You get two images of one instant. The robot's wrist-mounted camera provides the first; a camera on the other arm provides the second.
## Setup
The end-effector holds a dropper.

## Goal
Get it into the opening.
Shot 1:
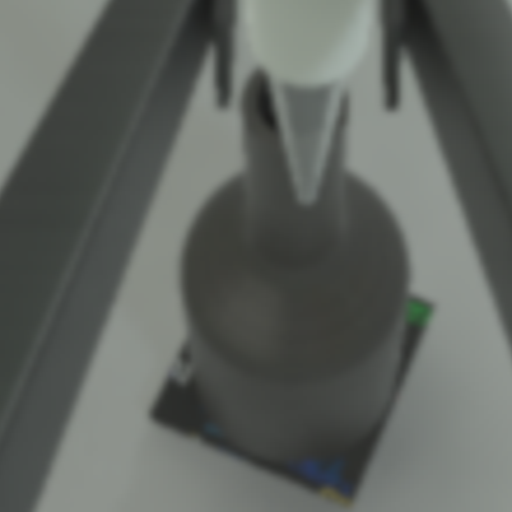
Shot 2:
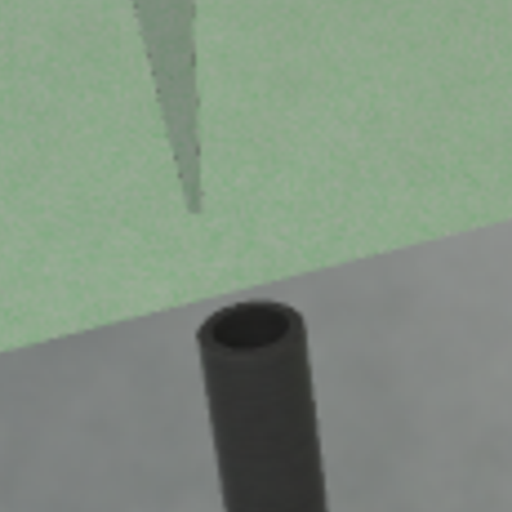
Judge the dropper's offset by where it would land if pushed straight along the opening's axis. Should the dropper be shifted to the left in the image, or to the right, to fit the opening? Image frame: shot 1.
It should be shifted to the left.
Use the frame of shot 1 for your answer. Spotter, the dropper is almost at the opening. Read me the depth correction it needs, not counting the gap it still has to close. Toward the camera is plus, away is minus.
-20.8 mm
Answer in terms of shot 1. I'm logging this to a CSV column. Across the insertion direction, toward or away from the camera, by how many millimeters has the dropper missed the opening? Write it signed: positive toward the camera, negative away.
20.8
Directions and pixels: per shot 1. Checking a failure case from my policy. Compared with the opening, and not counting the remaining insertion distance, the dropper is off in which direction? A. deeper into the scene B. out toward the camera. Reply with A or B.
B
